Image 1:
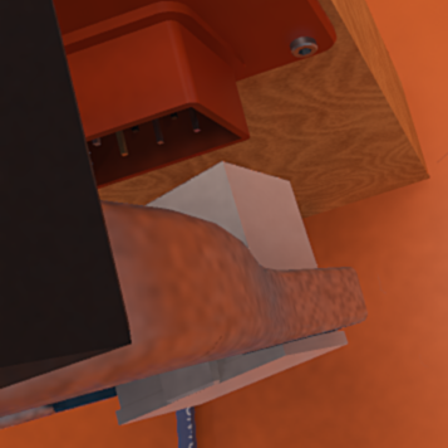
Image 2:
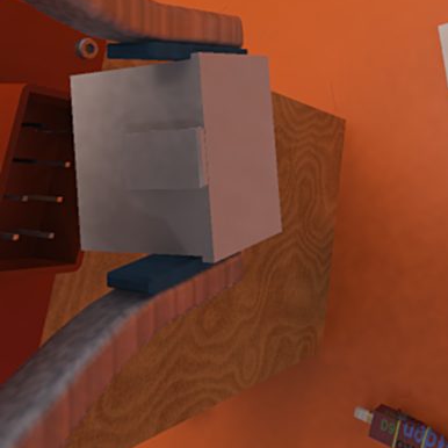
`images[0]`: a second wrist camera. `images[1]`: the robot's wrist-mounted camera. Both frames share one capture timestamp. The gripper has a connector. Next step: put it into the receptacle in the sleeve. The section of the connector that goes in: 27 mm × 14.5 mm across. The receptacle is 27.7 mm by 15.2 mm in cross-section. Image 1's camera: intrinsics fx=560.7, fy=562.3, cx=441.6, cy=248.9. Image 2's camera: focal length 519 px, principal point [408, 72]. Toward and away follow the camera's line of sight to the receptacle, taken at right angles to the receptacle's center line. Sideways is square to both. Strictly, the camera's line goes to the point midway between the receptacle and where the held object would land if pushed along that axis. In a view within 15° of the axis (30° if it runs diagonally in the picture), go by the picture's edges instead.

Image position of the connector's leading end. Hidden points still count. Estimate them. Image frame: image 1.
[187, 209]

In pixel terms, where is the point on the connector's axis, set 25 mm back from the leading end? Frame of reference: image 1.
[234, 370]

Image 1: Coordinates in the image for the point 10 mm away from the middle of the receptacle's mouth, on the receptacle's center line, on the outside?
[147, 217]

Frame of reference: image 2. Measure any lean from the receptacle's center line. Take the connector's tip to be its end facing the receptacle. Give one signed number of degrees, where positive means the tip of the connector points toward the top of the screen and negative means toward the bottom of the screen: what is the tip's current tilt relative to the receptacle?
-4

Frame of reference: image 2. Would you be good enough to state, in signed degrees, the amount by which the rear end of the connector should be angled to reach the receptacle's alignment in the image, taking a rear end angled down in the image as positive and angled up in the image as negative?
+4°

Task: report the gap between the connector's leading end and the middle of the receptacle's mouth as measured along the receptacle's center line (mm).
10 mm

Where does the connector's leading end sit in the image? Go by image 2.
[116, 155]

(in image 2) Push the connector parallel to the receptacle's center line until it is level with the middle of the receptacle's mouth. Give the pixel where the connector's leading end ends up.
[72, 153]

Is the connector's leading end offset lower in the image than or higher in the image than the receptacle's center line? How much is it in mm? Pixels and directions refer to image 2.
Higher, 5 mm

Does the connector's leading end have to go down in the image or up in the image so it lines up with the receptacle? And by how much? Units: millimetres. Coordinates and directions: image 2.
Down, 5 mm

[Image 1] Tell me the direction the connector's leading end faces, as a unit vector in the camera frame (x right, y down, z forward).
[-0.34, -0.92, 0.19]

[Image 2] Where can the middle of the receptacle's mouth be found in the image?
[53, 181]

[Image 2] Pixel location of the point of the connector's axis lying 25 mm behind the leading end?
[234, 149]

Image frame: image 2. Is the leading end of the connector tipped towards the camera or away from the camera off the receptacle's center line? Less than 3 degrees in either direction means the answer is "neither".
Away

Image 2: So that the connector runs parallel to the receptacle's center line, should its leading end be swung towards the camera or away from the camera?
Towards

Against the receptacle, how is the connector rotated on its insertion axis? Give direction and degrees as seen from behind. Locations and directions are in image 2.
Anticlockwise 14°

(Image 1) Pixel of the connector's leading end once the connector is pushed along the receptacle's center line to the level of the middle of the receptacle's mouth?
[172, 146]

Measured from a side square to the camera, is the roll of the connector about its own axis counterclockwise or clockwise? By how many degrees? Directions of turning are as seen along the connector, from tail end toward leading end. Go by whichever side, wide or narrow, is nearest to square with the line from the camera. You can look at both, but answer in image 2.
Counterclockwise, 6 degrees

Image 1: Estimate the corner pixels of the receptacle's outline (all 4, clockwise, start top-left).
[2, 169], [191, 106], [242, 138], [84, 190]

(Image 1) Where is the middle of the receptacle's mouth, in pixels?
[132, 152]

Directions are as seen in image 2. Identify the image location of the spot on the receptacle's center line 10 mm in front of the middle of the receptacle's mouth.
[98, 185]
